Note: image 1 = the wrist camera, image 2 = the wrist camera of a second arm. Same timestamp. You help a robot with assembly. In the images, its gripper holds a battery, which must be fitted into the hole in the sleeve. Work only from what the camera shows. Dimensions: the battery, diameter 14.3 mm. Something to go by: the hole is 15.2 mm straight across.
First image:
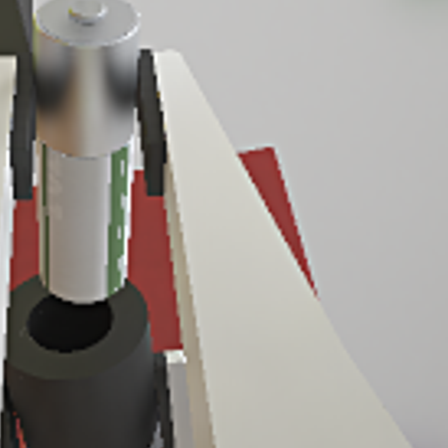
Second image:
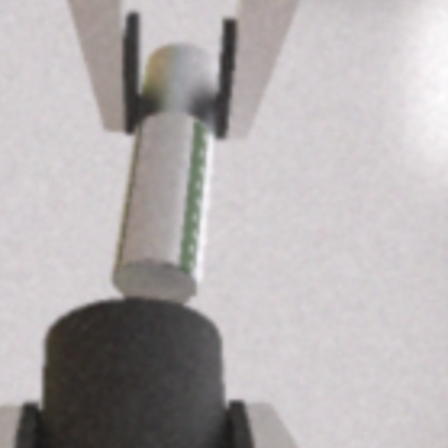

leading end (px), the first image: (83, 272)
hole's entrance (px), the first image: (70, 319)
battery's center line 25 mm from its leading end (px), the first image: (84, 158)
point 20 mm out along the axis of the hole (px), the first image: (54, 238)
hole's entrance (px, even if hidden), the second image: (132, 346)
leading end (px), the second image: (154, 285)
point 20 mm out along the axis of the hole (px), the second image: (131, 242)
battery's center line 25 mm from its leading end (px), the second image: (170, 166)
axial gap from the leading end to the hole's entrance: 11.4 mm
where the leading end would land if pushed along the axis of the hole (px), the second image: (156, 346)
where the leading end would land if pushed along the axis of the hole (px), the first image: (90, 317)
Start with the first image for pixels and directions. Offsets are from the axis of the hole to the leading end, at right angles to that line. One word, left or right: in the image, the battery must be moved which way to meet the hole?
left
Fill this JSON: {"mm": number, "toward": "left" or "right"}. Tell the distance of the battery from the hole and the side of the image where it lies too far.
{"mm": 3.6, "toward": "right"}
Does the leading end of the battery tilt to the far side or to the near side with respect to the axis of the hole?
far side
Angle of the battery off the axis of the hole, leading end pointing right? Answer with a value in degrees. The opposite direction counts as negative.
-7
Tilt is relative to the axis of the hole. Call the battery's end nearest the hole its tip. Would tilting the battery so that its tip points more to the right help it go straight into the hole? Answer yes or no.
yes
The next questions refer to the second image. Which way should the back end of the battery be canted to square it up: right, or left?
It should be canted left.
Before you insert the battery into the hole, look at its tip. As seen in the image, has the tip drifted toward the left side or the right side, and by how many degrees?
The left side, 7 degrees
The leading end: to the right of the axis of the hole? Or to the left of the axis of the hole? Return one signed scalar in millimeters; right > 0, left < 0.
3.6
